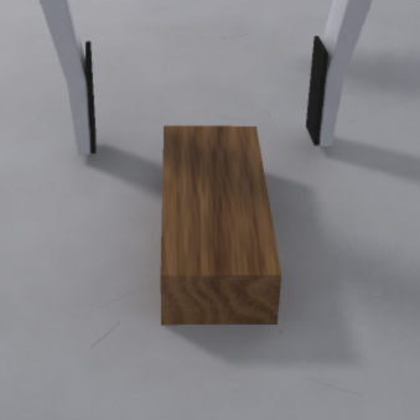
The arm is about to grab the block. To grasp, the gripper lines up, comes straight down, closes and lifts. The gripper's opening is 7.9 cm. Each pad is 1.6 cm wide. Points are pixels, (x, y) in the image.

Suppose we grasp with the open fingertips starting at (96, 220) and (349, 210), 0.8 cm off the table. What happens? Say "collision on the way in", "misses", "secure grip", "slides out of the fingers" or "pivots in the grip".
secure grip
